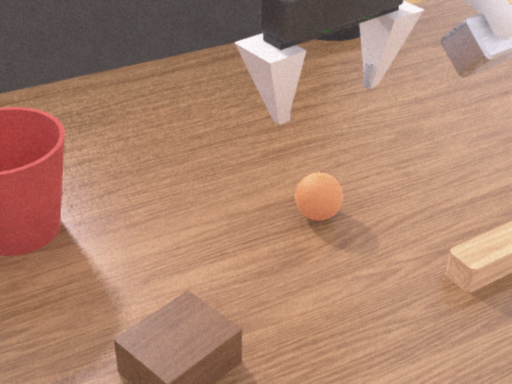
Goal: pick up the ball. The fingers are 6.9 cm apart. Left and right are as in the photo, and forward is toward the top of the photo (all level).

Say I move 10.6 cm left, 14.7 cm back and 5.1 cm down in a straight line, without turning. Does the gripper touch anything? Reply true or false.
false
